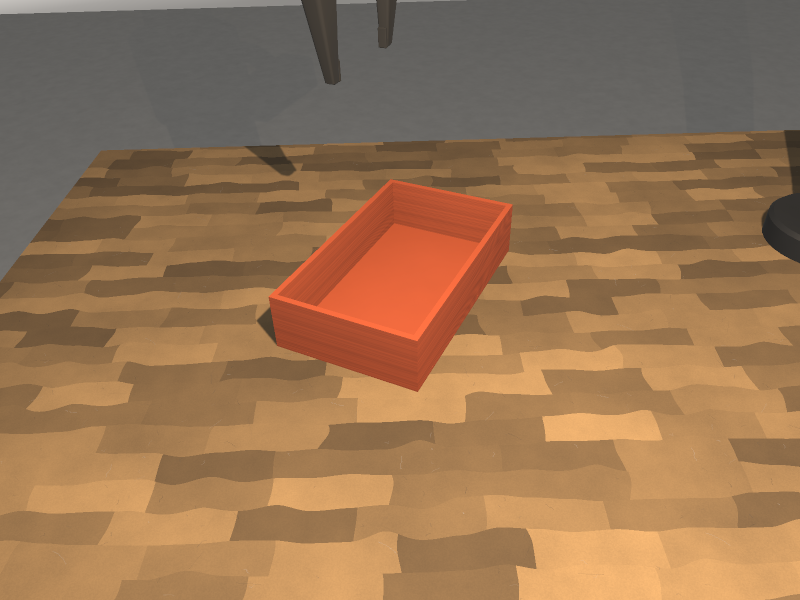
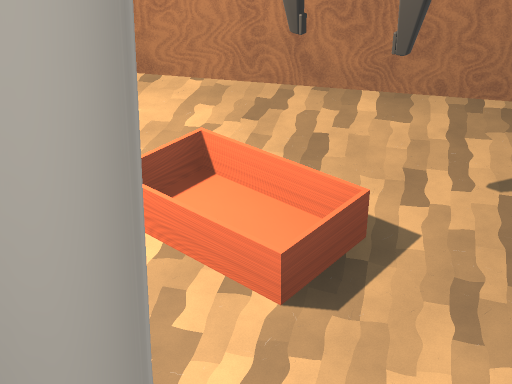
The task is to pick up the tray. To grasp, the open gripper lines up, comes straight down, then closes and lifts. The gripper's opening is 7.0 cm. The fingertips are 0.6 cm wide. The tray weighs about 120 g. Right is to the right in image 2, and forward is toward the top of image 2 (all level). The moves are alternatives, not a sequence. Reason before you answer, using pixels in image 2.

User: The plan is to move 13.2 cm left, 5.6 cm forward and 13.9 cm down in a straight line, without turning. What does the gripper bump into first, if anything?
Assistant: Path of the gripper's tip: (346, 43) to (175, 183)
Height above the table: 14.2 cm to 0.3 cm
After 14.6 cm, a finger hits the tray at (182, 139).
Answer: The tray

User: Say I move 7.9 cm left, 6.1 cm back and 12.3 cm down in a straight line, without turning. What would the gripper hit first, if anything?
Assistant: Path of the gripper's tip: (346, 43) to (232, 246)
Height above the table: 14.2 cm to 1.9 cm
After 13.0 cm, a finger hits the tray at (305, 230).
Answer: The tray
